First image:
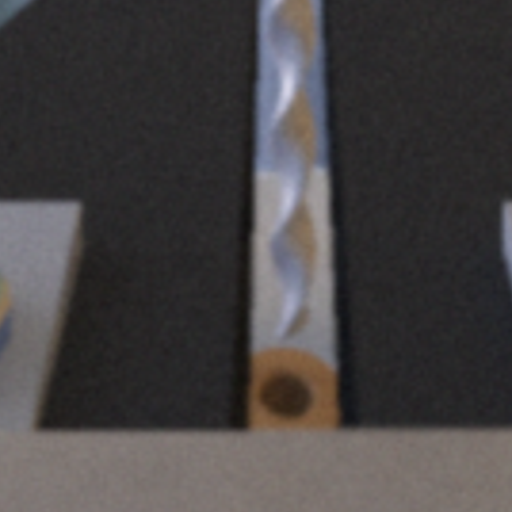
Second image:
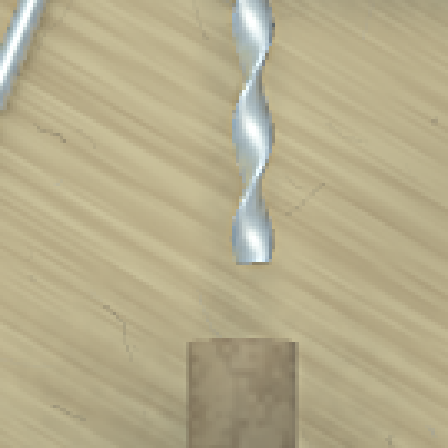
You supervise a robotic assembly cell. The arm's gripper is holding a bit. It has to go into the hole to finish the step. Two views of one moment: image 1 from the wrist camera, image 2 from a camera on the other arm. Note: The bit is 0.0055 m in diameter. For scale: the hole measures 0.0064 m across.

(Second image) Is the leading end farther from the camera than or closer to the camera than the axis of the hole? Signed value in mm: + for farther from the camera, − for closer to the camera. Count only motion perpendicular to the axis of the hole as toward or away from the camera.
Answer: 0
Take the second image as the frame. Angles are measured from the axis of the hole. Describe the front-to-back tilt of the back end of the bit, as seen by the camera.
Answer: Leaning toward the camera
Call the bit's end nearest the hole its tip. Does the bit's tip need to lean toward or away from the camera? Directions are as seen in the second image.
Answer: It needs to lean toward the camera.
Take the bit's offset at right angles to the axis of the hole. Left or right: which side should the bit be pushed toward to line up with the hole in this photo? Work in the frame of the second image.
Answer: left
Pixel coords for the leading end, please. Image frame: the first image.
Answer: (293, 325)
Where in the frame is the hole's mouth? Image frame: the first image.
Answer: (287, 392)
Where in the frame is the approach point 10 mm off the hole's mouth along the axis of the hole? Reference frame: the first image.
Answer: (293, 318)
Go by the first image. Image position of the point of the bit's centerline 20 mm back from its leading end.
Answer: (291, 170)
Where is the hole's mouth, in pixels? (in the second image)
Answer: (242, 343)
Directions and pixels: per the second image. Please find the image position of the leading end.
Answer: (252, 263)
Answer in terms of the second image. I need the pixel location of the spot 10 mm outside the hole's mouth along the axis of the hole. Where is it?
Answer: (242, 265)
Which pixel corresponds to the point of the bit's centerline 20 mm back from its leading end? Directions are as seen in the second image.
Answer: (253, 108)
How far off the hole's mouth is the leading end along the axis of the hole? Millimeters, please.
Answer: 10 mm
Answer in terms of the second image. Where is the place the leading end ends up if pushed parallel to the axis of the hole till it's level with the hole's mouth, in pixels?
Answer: (252, 343)
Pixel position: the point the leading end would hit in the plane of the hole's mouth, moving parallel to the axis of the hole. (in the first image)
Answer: (286, 401)
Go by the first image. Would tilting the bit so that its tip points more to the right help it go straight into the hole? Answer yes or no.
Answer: no
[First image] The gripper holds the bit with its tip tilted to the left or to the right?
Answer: The tip is tilted to the right.
